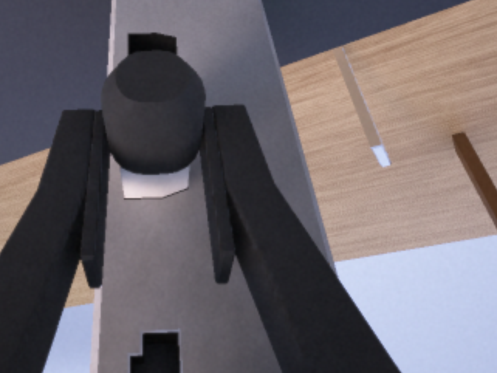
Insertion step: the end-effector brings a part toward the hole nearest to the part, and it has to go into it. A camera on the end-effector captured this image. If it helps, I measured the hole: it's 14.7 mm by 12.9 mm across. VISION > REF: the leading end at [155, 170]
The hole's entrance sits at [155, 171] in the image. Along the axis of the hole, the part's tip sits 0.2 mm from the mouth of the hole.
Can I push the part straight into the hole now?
Yes. It's lined up and straight, so guide it straight in.
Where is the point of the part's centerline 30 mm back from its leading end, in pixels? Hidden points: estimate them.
[153, 101]
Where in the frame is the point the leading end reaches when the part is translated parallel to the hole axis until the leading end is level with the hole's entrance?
[155, 171]
